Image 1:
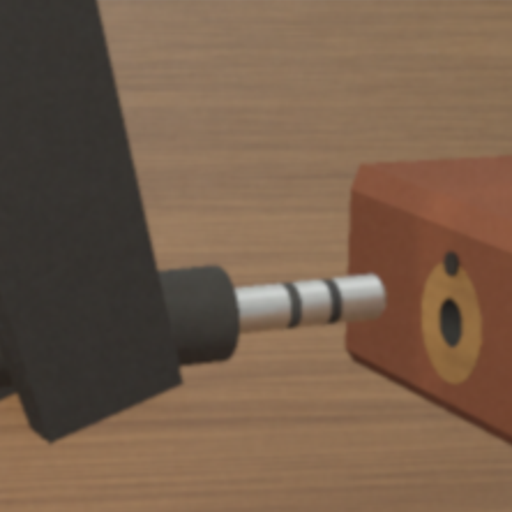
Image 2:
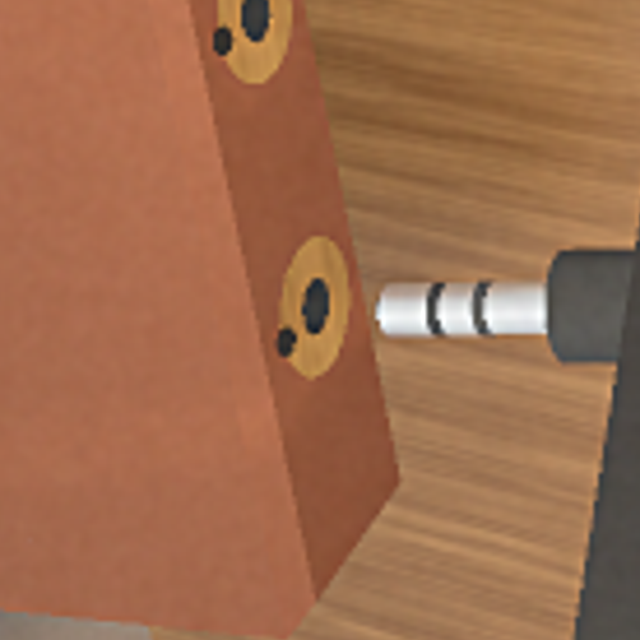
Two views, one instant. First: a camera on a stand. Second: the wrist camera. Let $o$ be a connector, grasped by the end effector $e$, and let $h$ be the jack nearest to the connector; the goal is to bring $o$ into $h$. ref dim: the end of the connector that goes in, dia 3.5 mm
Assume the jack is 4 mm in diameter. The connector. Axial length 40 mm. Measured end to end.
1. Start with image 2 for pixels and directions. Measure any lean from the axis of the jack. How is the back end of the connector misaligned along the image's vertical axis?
Tilted up

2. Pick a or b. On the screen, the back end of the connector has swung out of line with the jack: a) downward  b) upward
b

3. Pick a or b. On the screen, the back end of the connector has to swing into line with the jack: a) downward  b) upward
a

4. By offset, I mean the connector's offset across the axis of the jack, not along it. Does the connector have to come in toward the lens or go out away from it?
out
